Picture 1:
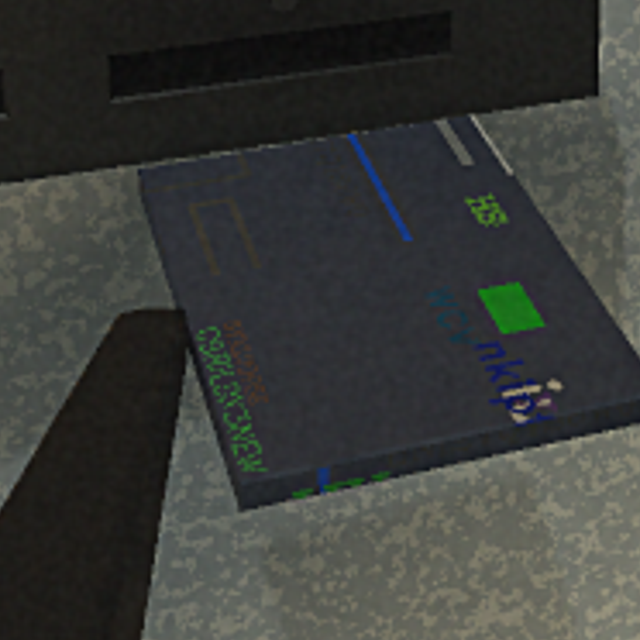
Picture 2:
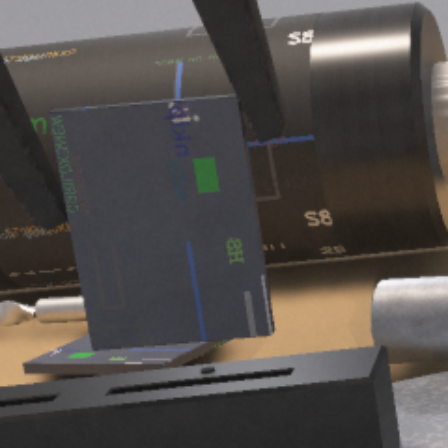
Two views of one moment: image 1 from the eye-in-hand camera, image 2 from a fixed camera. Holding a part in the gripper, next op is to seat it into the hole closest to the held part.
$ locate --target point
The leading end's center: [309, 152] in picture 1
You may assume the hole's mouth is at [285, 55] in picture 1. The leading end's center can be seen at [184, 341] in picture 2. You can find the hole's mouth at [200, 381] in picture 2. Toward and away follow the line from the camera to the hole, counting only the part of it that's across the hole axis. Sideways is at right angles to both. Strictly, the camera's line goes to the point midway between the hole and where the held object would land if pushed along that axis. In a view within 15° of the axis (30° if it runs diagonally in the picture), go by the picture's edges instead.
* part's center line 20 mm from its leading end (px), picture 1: [393, 320]
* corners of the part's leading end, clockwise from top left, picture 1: [137, 167], [472, 113], [471, 138], [139, 194]
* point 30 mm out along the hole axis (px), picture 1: [396, 271]
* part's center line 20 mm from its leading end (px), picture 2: [159, 194]
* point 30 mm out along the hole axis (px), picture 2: [161, 165]
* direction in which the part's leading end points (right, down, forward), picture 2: [0.08, 0.95, 0.29]
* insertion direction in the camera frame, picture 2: [0.11, 0.96, 0.24]
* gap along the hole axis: 7 mm
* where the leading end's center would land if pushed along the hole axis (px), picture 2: [193, 390]
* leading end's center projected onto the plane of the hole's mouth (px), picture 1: [288, 109]

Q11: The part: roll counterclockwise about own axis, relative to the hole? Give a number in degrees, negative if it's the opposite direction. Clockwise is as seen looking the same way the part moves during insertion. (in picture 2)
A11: 0

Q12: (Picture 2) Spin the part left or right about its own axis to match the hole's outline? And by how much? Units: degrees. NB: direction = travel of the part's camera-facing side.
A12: 0 deg

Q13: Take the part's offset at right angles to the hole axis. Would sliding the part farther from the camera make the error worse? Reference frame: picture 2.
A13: No

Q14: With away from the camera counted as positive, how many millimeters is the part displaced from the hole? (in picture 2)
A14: -4 mm

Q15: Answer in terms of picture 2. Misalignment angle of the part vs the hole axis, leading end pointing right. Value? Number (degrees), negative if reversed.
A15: -1

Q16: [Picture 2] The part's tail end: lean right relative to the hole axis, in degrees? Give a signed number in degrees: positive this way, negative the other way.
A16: 1

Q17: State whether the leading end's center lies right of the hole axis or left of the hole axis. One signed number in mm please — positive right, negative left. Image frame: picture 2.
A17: -1

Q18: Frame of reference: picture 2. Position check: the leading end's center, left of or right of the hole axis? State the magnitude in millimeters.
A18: 1 mm left

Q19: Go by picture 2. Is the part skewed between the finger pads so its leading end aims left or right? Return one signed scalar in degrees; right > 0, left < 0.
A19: -17

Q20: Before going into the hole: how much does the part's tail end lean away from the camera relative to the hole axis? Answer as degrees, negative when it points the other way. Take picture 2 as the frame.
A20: -3

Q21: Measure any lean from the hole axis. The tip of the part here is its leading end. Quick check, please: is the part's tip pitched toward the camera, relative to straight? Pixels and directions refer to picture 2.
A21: No
